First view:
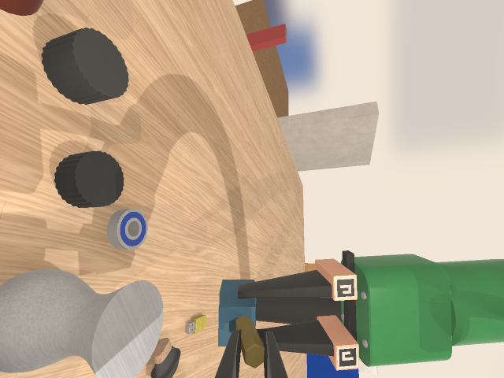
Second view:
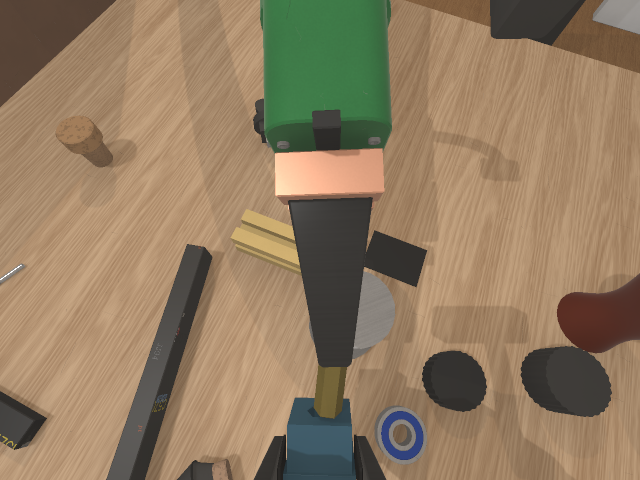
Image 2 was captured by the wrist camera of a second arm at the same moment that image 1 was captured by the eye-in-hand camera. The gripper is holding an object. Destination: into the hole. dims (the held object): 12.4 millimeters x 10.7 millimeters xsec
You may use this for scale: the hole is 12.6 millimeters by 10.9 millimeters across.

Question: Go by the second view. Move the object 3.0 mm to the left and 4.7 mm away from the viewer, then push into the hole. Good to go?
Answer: No. Tilt the object's rear end 6 degrees to the left and 9 degrees away from the viewer, pivoting on its tip. Then make that move, and slide it straight in.
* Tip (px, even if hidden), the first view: [243, 323]
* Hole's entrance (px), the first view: [236, 326]
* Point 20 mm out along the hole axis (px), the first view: [235, 344]
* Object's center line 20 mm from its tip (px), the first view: [248, 337]
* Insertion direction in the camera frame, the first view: [-0.03, -0.01, 1.00]
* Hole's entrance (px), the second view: [320, 410]
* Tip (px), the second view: [327, 410]
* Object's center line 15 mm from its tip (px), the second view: [331, 379]
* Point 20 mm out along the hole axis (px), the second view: [320, 365]
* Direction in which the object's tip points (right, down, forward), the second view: [-0.10, 0.99, 0.12]
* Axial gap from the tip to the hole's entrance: 2.1 mm
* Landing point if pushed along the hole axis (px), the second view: [327, 415]
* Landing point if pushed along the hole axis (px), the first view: [243, 322]
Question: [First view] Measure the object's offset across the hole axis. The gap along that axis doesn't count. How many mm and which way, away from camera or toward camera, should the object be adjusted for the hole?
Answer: 3.2 mm away from the camera.
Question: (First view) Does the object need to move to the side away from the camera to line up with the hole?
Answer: Yes
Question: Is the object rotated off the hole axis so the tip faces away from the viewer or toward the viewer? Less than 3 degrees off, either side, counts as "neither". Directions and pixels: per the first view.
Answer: Away
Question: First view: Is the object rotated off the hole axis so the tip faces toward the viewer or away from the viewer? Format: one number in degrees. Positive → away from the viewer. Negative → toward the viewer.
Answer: 7
